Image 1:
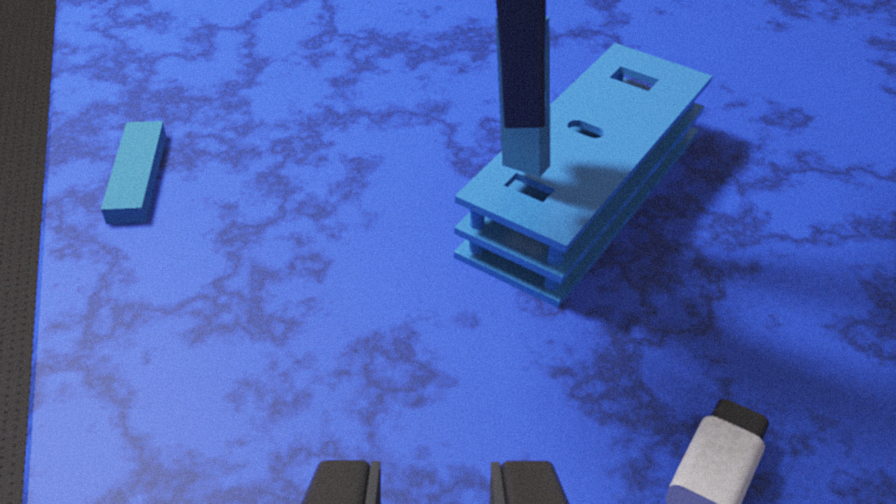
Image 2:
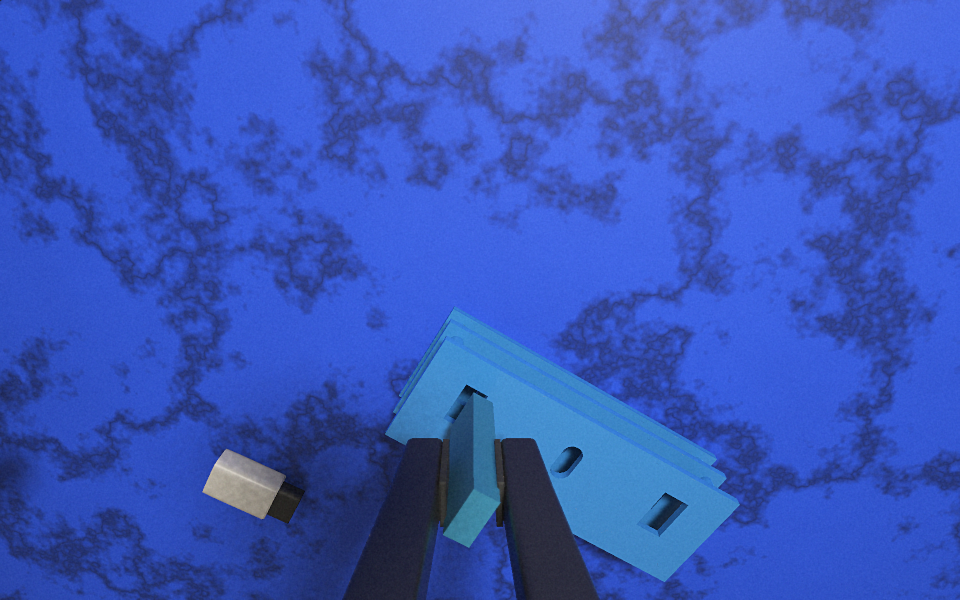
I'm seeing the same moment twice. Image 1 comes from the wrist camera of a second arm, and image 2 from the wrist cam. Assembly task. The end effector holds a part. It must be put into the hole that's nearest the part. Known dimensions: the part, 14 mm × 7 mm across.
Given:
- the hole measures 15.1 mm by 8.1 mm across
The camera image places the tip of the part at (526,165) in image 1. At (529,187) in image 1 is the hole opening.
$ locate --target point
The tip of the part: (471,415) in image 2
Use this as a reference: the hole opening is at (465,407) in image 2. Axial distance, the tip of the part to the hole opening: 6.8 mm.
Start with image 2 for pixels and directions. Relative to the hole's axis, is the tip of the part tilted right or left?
Left
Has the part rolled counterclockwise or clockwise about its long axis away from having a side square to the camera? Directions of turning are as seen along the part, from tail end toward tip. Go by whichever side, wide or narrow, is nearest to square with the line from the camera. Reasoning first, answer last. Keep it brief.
Across its tip, its midline runs from (462,410) to (481,420)
Square to the camera, that would run from (460,415) to (483,415)
So it's rolled about 30° clockwise
Answer: Clockwise
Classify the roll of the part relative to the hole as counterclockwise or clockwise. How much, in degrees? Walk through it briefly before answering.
Across its tip, its midline runs from (462,410) to (481,420)
Matched to the hole, that would run from (462,410) to (481,420)
So it's rolled about 0°
Answer: 0°
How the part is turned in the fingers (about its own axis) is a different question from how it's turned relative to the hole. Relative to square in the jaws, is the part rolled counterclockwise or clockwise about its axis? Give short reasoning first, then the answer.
Across its tip, its midline runs from (462,410) to (481,420)
Square in the fingers, that would run from (460,415) to (483,415)
So it's rolled about 30° clockwise
Answer: Clockwise
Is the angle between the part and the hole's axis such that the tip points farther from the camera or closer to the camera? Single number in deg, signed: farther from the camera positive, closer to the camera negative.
+6
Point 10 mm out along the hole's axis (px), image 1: (531,163)
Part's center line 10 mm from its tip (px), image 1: (525,139)
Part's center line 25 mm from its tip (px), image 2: (471,457)
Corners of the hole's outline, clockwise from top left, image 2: (466,384), (488,396), (464,430), (443,418)
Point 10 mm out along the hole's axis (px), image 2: (462,424)
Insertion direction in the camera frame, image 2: [0.06, -0.36, 0.93]
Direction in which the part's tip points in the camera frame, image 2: [-0.01, -0.28, 0.96]
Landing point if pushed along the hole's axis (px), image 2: (473,403)
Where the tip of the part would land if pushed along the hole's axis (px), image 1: (524,182)
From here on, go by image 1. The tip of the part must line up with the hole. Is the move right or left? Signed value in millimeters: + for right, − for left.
+1.6
